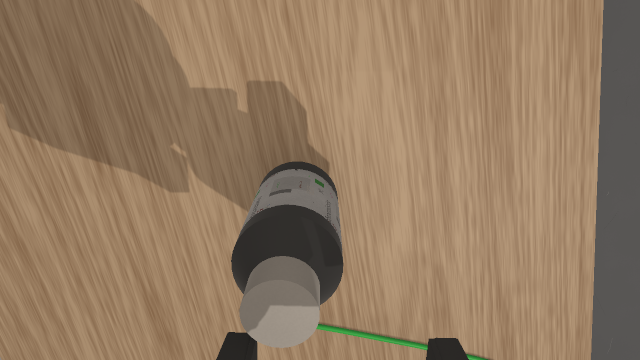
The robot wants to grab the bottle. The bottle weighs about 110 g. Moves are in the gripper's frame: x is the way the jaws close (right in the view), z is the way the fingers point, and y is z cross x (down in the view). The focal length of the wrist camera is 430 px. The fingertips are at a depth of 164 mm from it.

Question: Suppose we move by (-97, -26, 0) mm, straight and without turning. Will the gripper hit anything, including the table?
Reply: Yes

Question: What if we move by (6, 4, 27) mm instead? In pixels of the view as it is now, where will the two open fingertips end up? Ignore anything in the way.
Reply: (279, 319) and (423, 323)

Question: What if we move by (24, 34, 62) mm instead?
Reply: (319, 327) and (437, 330)
